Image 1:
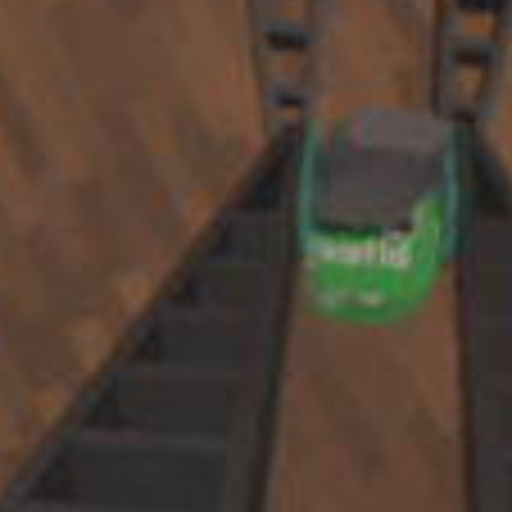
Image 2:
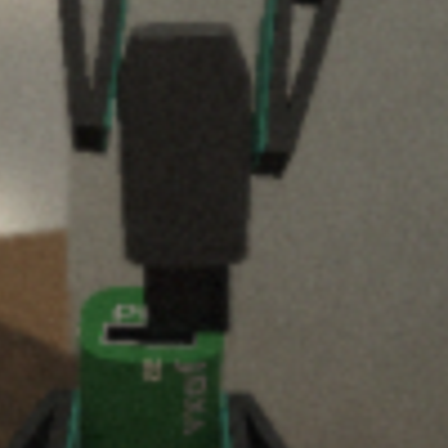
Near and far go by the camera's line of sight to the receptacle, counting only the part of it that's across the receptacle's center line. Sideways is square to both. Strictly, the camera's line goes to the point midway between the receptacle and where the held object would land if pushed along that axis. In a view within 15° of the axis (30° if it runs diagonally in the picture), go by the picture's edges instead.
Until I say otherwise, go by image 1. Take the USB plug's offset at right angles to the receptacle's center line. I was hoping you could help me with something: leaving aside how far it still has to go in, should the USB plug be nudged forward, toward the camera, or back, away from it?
back

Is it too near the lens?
Yes

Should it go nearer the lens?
No

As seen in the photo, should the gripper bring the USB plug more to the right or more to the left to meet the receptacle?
It should bring it more to the right.

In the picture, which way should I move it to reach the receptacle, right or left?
right

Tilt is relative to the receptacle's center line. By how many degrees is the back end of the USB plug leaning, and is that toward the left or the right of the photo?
2°, toward the right.

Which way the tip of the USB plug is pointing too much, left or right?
It points too much to the left.

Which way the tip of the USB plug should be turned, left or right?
It should be turned to the right.
